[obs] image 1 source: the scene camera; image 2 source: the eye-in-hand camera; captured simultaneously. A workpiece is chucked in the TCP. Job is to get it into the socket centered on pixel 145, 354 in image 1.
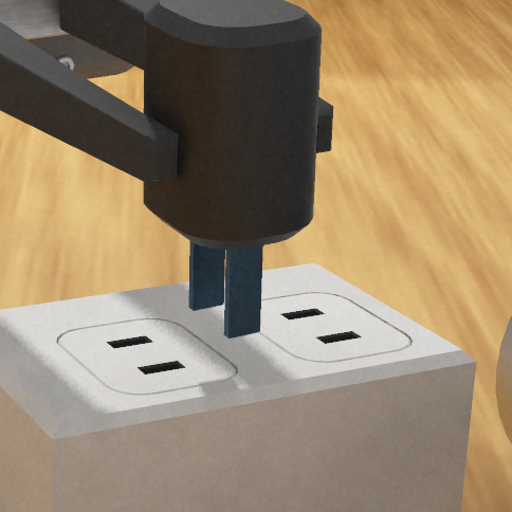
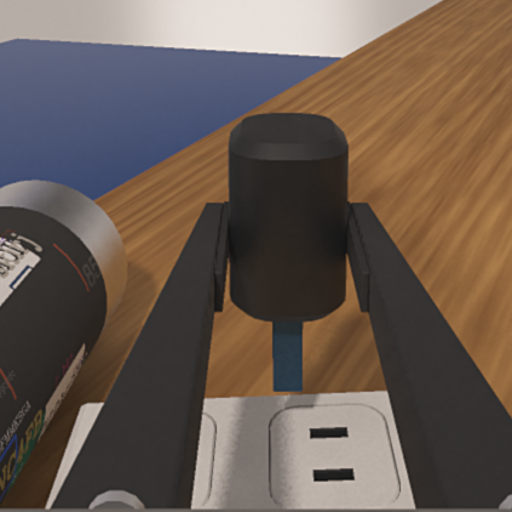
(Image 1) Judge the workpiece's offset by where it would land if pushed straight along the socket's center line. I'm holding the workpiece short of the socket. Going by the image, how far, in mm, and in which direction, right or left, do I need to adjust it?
13.7 mm, left
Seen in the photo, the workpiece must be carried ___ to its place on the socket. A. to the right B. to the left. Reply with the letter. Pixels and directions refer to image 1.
B
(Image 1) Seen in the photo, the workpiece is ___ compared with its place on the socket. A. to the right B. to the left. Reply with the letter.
A
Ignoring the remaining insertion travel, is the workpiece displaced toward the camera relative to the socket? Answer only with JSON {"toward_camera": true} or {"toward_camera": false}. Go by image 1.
{"toward_camera": true}
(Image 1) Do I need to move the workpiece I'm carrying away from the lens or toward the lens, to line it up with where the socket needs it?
I need to move it away from the lens.
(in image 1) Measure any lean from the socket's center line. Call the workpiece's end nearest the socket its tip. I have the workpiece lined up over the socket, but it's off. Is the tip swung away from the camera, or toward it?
Away from the camera.
